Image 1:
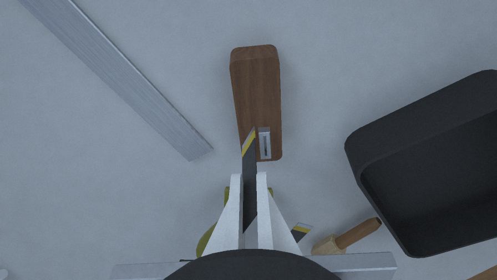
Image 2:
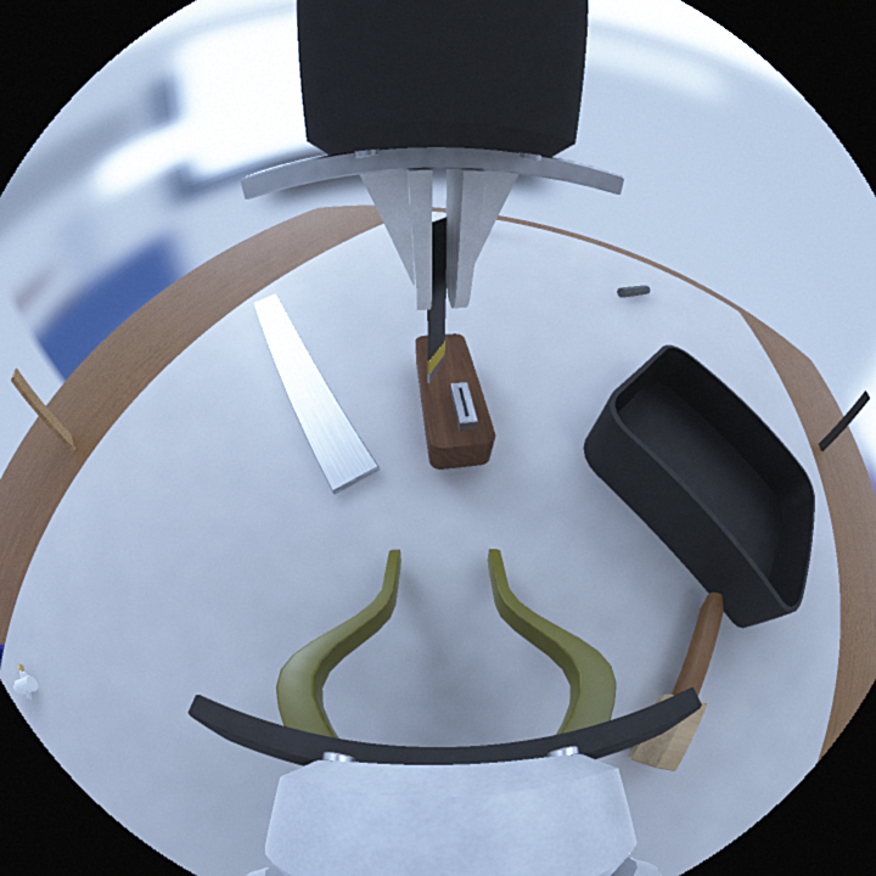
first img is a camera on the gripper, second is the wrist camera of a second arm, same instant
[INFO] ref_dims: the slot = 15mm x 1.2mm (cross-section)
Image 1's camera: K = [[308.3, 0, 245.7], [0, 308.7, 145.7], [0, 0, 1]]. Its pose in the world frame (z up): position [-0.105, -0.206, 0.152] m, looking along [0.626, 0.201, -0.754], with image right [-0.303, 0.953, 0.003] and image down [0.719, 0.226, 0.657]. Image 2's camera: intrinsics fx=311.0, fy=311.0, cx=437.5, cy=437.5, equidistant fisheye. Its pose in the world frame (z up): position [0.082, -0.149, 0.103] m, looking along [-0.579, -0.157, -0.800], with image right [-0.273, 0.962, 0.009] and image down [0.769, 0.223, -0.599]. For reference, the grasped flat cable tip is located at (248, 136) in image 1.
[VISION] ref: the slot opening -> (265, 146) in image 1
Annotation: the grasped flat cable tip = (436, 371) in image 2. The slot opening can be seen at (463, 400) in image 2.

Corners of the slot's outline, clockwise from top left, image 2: (458, 387), (461, 386), (469, 415), (465, 416)
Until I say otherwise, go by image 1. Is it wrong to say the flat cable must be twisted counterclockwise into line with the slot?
No
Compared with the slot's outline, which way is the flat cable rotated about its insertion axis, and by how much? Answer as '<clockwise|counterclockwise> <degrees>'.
clockwise 31
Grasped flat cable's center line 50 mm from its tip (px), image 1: (249, 209)
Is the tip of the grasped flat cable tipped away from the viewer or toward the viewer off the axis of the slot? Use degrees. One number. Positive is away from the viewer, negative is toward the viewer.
3
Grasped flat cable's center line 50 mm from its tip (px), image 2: (438, 242)
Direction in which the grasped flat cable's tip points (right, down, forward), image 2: [-0.01, 0.64, 0.77]
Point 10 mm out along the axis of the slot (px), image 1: (266, 158)
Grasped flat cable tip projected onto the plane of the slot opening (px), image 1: (248, 131)
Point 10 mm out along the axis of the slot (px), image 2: (465, 380)
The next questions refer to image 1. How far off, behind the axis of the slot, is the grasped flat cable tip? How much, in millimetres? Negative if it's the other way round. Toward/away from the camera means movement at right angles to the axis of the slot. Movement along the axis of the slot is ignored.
-12
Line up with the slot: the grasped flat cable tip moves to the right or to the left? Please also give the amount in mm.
Right, 9 mm
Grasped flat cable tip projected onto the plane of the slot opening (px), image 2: (436, 380)
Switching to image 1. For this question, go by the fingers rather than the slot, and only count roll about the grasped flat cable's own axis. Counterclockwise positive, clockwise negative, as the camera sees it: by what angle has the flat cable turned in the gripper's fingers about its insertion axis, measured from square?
-31°
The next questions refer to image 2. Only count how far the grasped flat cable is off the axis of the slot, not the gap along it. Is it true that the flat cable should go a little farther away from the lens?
No
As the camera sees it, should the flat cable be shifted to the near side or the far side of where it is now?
the near side
